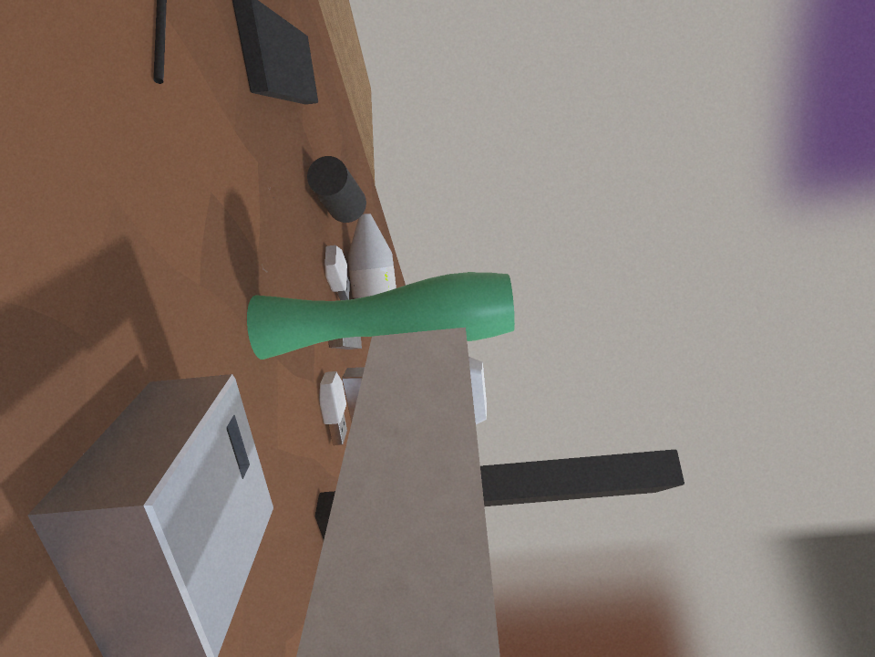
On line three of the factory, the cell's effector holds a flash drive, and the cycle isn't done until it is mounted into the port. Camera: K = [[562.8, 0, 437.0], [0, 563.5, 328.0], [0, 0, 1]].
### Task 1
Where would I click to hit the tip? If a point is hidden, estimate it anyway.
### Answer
(348, 396)
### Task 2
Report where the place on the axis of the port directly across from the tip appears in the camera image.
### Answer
(335, 438)
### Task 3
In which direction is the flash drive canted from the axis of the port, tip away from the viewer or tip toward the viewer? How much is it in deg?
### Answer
away, 5.5°
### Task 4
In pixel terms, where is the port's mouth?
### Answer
(238, 447)
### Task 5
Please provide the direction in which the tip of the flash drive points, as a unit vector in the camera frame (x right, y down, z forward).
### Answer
[-0.99, 0.06, 0.15]
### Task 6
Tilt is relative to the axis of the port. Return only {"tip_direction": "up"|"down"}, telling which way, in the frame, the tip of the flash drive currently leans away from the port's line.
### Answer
{"tip_direction": "up"}
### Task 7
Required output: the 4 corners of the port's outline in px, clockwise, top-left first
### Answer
(234, 413), (250, 464), (242, 480), (226, 427)
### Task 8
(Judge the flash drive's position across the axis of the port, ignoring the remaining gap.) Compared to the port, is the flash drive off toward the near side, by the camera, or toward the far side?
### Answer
Toward the far side, 15 mm.
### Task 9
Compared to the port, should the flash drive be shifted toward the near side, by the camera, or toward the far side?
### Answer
Toward the near side, 15 mm.
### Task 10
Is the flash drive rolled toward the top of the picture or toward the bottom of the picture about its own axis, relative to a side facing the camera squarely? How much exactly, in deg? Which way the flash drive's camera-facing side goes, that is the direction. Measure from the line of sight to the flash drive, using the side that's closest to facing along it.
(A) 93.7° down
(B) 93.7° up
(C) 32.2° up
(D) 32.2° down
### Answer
D
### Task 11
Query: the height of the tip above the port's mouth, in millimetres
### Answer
19 mm
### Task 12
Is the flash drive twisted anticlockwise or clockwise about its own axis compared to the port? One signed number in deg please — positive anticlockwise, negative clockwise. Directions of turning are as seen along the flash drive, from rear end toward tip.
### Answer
0.8
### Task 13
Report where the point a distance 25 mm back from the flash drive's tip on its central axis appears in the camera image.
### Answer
(461, 391)
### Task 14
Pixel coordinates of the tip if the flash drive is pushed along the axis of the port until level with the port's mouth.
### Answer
(264, 403)
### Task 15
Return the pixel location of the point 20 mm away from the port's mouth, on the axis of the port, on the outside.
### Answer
(340, 438)
